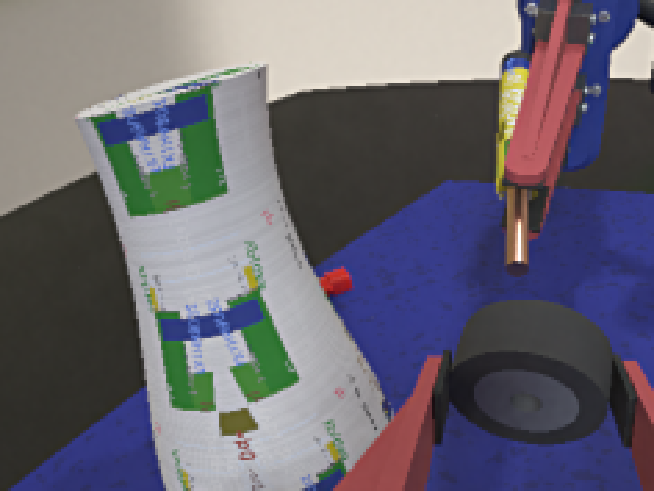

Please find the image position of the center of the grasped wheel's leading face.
(537, 349)
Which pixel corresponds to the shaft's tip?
(517, 268)
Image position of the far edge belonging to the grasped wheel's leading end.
(536, 392)
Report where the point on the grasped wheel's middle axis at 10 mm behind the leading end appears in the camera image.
(529, 386)
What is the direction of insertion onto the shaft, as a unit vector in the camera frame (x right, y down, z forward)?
[0.04, -0.72, 0.69]
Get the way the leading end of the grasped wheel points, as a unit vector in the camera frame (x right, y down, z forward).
[0.21, -0.70, 0.68]
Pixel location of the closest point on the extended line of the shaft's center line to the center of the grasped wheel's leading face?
(516, 347)
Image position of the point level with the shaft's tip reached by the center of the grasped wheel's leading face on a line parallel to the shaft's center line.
(535, 270)
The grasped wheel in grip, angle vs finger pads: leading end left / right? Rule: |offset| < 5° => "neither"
Right
